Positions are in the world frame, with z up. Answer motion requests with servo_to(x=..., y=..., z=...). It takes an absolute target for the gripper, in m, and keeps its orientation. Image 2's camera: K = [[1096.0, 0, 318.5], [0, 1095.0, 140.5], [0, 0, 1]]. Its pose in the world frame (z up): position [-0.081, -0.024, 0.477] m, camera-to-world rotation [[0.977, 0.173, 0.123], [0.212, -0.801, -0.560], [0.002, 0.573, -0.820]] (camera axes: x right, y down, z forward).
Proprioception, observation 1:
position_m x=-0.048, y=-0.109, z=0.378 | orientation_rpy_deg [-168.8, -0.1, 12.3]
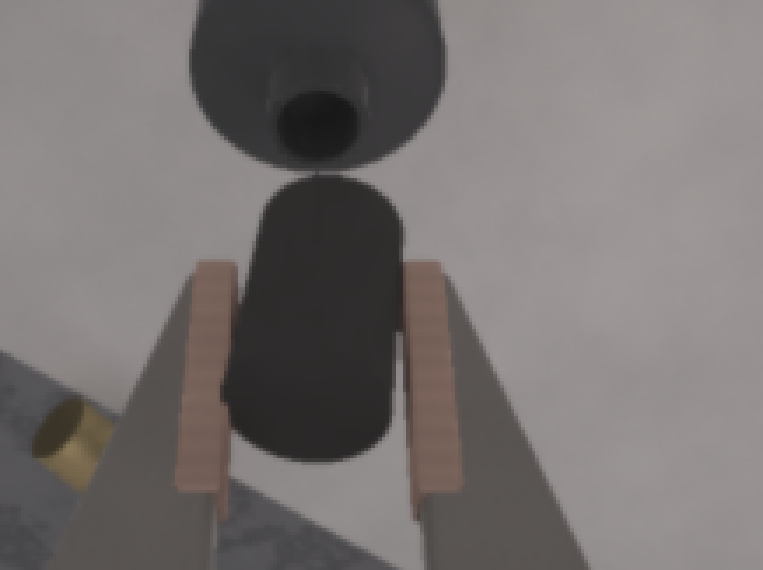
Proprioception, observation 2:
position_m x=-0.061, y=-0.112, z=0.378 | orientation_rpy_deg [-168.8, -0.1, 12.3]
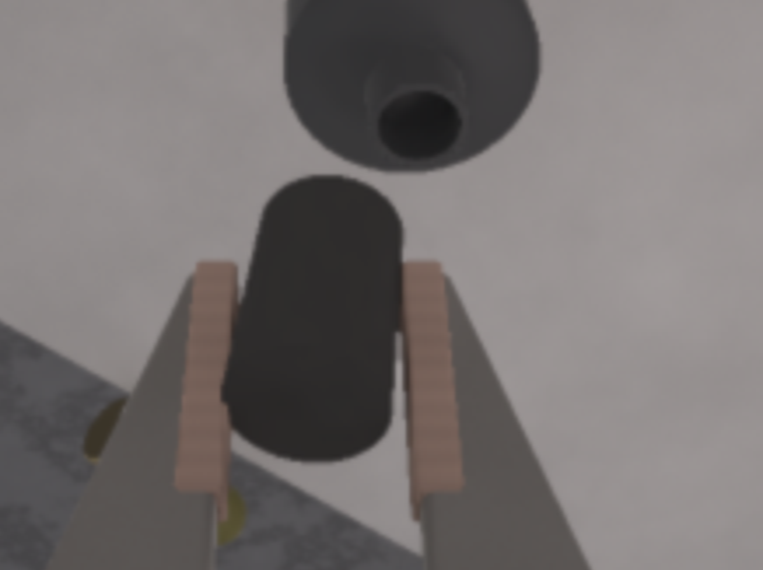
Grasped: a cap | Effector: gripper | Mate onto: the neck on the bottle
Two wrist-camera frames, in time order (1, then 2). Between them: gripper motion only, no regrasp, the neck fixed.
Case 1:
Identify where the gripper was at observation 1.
x=-0.048, y=-0.109, z=0.378
